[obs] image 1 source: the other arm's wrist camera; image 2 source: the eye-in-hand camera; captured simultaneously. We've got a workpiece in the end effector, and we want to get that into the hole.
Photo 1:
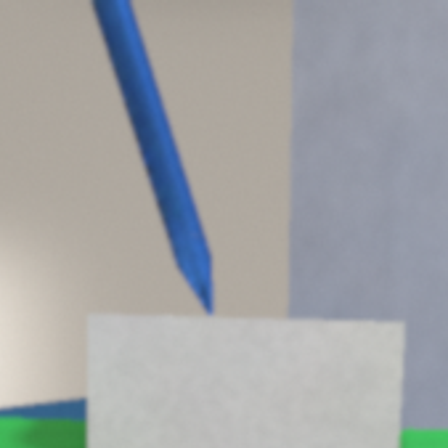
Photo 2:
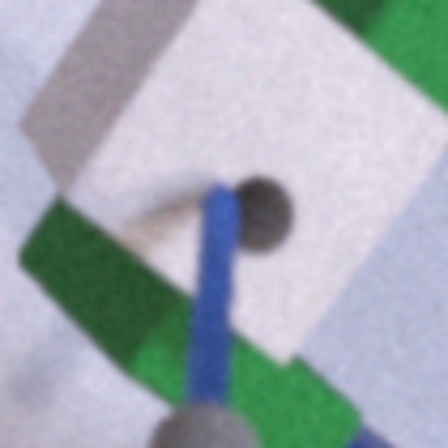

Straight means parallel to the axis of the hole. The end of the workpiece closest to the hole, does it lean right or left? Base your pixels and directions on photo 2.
It leans right.
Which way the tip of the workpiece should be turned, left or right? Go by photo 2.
It should be turned to the left.
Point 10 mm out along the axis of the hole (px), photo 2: (282, 238)
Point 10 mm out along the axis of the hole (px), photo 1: (207, 169)
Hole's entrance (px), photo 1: (204, 317)
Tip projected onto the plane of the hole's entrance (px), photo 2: (221, 182)
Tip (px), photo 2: (221, 182)
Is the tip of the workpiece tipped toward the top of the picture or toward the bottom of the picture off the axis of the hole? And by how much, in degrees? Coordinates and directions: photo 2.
16.5° up
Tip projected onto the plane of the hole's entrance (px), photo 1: (211, 317)
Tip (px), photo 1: (211, 314)
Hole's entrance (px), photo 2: (257, 216)
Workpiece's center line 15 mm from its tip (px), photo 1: (144, 107)
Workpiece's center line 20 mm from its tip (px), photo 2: (212, 313)
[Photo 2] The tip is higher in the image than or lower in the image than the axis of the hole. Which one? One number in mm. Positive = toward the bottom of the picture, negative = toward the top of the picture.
-2.4
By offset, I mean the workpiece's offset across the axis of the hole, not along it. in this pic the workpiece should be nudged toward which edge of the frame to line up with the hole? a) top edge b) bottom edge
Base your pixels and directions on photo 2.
b
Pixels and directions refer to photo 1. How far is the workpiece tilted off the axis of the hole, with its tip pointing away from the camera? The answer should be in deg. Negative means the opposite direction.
0.8
